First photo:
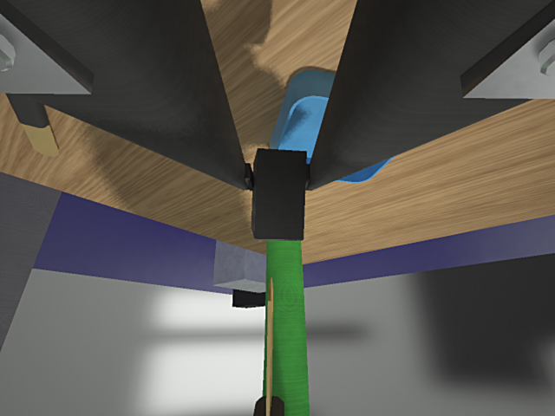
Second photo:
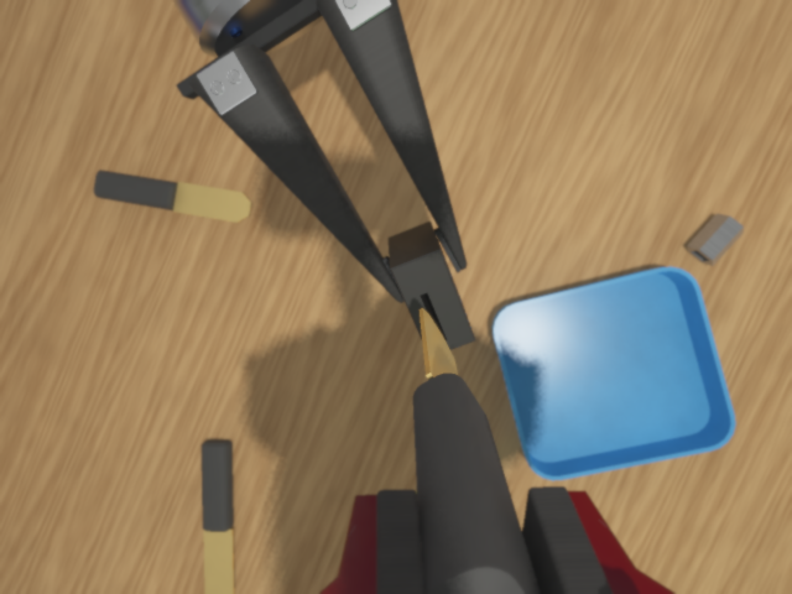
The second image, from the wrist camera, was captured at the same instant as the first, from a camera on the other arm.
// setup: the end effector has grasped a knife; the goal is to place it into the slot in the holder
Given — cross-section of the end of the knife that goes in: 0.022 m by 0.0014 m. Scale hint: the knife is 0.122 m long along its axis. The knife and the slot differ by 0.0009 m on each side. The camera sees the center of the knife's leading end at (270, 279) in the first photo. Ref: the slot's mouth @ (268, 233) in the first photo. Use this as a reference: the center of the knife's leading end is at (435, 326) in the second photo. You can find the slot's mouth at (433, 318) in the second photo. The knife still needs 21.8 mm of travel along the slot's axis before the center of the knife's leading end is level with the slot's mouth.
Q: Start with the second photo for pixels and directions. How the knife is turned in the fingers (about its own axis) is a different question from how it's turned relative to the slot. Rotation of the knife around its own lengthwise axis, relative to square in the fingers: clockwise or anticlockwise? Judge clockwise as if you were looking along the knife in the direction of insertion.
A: Anticlockwise
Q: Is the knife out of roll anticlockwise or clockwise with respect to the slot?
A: Anticlockwise
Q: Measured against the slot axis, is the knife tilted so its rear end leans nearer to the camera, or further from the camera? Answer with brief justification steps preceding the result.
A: If it were straight, the knife would be seen about 29° from end-on
It's seen about 21° from end-on
Its rear end leans 29 - 21 = 8° nearer to the camera, so its tip points further from the camera
So: Nearer
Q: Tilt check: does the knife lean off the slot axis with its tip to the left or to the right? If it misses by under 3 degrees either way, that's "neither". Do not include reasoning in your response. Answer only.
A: neither
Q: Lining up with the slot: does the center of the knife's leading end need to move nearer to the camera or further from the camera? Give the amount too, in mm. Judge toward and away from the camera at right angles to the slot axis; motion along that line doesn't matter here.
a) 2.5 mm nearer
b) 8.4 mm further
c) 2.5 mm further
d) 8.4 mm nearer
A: b
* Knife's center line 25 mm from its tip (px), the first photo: (270, 332)
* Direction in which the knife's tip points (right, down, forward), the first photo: [0.01, -0.99, 0.11]
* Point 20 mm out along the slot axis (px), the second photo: (439, 343)
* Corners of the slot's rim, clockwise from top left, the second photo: (419, 295), (427, 292), (447, 340), (440, 342)
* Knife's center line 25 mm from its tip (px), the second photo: (440, 354)
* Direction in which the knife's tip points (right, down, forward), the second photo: [0.01, -0.30, 0.95]
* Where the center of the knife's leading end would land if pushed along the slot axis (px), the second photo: (429, 300)
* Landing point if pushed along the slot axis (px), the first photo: (272, 235)
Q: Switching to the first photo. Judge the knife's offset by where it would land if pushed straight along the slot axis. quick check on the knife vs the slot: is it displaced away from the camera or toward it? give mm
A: toward the camera, 8.1 mm
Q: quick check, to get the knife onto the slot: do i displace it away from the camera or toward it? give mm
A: away from the camera, 8.1 mm
